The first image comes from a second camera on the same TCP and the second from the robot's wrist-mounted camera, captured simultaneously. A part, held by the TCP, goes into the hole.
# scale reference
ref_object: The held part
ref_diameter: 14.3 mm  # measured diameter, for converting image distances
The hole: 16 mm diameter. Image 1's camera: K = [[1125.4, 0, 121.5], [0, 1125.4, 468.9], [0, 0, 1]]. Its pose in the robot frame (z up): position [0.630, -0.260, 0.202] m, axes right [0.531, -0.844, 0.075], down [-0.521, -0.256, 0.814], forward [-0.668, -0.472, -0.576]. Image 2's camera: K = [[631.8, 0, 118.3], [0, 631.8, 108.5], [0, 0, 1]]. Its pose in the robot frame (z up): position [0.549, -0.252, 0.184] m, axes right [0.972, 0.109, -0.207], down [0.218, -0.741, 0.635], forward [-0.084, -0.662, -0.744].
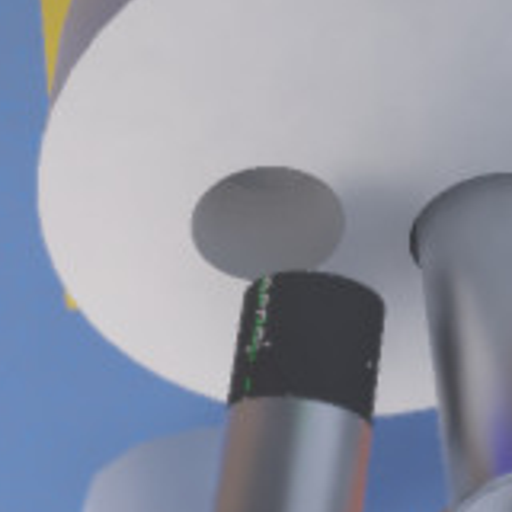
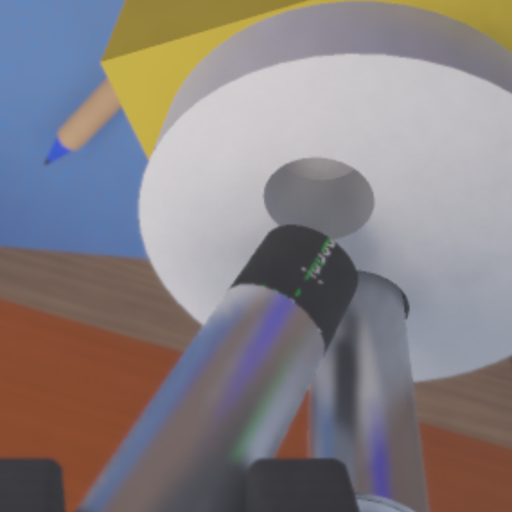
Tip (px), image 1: [314, 301]
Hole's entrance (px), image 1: [267, 227]
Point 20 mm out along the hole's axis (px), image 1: [268, 375]
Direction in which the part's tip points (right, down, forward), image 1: [0.17, -0.95, 0.27]
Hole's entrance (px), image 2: [317, 200]
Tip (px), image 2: [308, 263]
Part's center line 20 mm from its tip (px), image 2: [248, 365]
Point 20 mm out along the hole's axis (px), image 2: [315, 303]
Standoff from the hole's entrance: 8 mm
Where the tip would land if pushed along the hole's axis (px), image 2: [310, 227]
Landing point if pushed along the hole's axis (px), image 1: [311, 246]
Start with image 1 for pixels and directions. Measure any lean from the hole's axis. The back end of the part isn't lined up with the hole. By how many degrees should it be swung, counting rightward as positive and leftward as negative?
+9°
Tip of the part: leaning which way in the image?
Right
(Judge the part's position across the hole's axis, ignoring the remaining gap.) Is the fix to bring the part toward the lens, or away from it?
Toward the lens, 3 mm.
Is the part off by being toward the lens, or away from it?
Away from the lens, 3 mm.
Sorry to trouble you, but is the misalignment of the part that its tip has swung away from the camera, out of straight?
No
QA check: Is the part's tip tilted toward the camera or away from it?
The tip is tilted 18° toward the camera.
